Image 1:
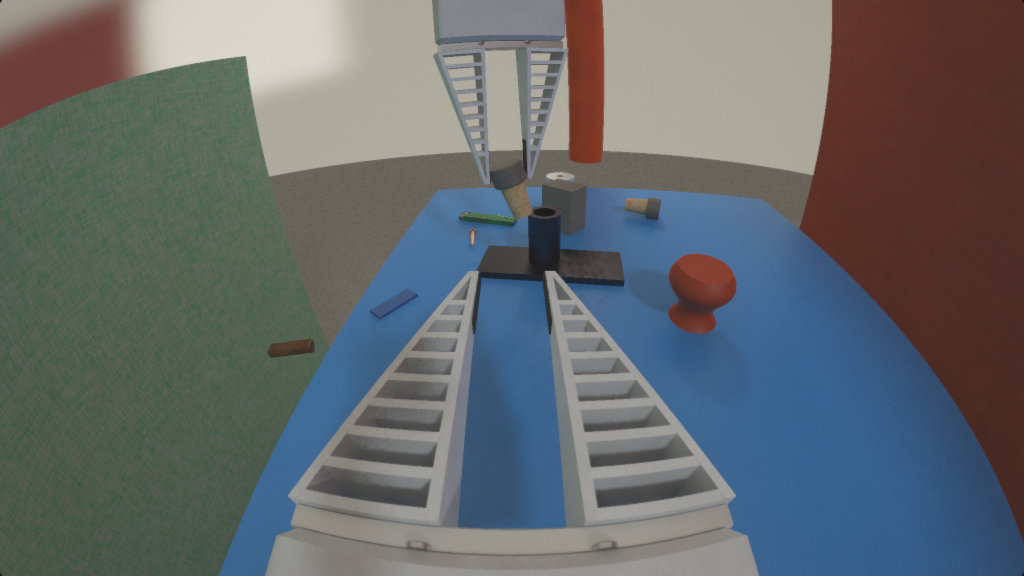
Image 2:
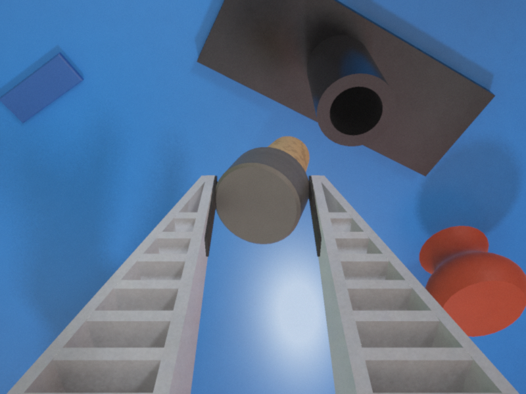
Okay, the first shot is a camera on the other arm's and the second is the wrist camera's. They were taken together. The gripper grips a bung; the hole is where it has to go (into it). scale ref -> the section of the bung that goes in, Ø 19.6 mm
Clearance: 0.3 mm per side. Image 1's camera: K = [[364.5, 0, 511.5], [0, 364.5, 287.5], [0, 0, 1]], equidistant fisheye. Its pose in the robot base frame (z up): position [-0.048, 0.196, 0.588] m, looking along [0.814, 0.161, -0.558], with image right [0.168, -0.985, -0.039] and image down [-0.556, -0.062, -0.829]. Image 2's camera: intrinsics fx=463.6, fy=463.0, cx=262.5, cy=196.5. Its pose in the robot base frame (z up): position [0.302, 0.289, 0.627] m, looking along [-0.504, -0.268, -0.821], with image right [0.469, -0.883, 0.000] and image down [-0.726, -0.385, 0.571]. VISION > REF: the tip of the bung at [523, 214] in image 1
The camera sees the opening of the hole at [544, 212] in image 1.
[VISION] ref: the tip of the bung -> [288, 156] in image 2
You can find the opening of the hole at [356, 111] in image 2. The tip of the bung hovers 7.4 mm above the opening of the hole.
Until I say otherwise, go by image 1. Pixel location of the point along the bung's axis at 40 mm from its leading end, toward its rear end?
[506, 170]
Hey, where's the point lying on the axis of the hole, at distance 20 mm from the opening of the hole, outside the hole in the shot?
[544, 190]
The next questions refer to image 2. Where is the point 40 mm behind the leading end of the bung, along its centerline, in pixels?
[259, 199]
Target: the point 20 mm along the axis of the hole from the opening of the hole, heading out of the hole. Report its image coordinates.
[365, 136]
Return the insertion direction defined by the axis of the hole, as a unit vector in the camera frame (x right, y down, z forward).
[0.00, -0.57, 0.82]
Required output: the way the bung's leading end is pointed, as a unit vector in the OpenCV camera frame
[0.27, -0.42, 0.87]
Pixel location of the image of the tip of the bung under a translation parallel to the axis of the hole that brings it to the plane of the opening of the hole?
[288, 146]
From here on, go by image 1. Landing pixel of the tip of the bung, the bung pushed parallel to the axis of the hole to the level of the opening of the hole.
[523, 222]
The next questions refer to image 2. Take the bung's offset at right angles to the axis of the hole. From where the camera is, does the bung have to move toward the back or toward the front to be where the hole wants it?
front
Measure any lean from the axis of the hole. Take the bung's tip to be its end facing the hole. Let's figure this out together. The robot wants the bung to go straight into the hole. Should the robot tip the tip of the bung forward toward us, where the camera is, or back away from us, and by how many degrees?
Forward toward us, 13 degrees.
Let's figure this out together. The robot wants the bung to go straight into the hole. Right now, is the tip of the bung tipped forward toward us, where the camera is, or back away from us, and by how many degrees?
Back away from us, 13 degrees.
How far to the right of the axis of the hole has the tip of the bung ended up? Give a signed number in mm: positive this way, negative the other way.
-28.5
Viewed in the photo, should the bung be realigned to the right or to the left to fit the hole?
Right
